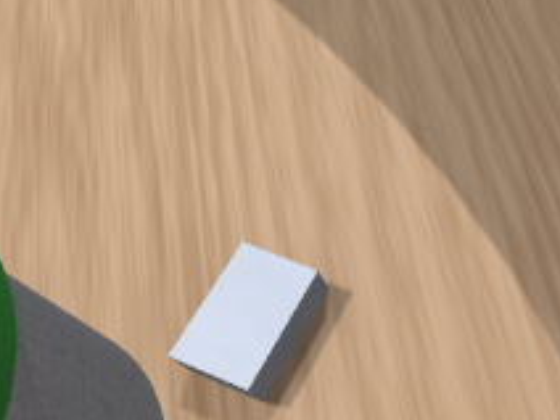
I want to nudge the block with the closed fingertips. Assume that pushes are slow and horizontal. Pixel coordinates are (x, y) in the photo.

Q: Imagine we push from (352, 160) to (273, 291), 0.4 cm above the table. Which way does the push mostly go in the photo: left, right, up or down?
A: down

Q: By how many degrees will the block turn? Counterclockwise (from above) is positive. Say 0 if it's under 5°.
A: 0
